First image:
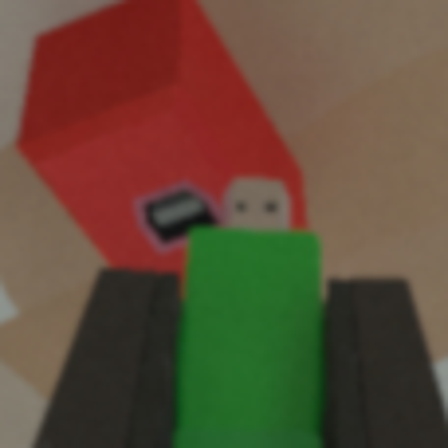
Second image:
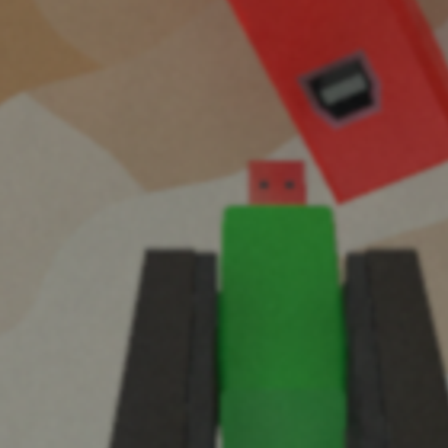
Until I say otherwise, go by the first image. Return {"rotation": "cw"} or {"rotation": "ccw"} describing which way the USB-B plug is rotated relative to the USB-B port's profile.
{"rotation": "cw"}
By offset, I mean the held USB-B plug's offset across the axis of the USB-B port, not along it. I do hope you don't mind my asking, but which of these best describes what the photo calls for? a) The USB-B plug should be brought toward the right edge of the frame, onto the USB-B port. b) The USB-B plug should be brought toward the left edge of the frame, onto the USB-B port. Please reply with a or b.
b
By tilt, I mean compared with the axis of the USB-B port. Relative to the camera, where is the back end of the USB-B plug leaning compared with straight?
Toward the camera
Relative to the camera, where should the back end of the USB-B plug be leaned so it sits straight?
Away from the camera
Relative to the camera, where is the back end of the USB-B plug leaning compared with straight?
Toward the camera
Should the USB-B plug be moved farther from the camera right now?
Yes
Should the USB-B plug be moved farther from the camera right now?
Yes
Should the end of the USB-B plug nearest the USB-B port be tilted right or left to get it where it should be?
left
